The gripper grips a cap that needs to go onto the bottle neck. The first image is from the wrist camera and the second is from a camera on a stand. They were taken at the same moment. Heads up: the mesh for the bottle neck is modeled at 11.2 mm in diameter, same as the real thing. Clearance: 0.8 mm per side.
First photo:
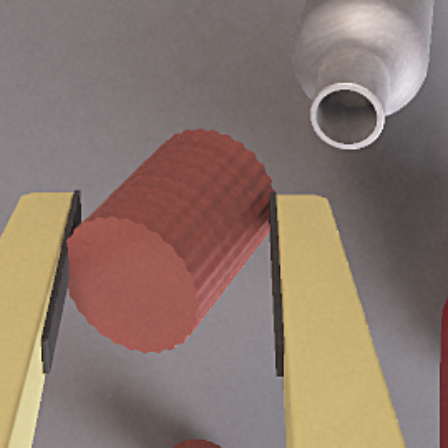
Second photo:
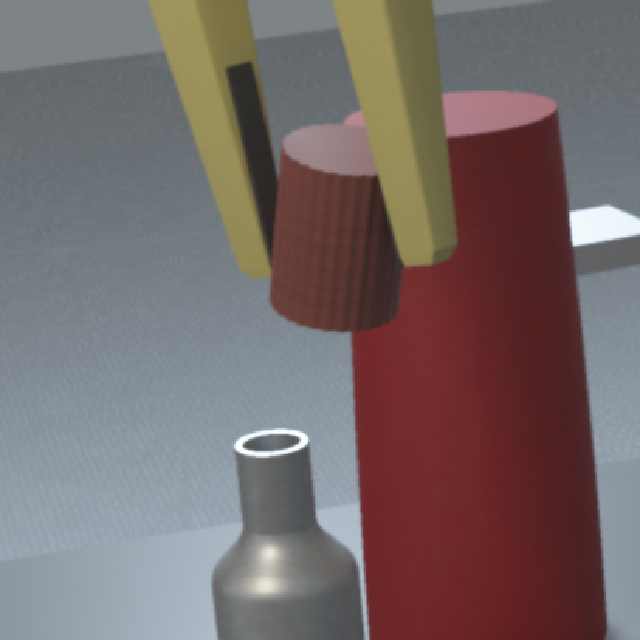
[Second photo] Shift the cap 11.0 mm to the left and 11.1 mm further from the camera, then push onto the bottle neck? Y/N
No. Tilt the cap's tail end 10° to the left and 10° further from the camera, pivoting on its leading end. Then make that move, and guide it straight on.
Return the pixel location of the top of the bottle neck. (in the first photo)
(346, 117)
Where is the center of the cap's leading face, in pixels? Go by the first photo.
(213, 190)
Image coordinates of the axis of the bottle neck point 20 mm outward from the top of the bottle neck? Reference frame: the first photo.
(332, 186)
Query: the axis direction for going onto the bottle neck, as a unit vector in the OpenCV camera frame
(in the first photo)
[0.19, -0.35, 0.92]
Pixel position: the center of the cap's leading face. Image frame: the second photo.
(333, 303)
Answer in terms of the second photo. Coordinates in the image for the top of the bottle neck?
(271, 442)
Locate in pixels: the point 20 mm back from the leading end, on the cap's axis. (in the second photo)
(346, 173)
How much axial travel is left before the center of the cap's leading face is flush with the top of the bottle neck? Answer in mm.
23.8 mm
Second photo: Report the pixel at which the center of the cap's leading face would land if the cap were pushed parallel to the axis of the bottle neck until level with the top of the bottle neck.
(348, 460)
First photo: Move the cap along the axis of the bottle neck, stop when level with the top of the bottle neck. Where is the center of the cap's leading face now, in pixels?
(243, 109)
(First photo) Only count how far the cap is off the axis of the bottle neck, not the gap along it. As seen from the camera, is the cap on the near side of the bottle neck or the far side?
far
